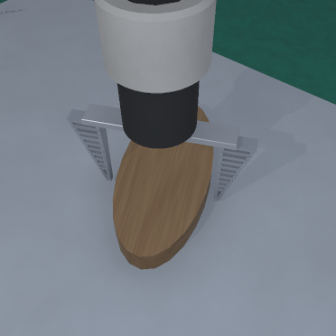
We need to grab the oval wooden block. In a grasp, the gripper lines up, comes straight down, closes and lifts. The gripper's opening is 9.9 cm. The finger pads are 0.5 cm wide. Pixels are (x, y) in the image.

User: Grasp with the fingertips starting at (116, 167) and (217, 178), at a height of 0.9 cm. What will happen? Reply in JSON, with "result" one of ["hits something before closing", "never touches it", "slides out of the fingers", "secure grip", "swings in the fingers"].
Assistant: {"result": "secure grip"}
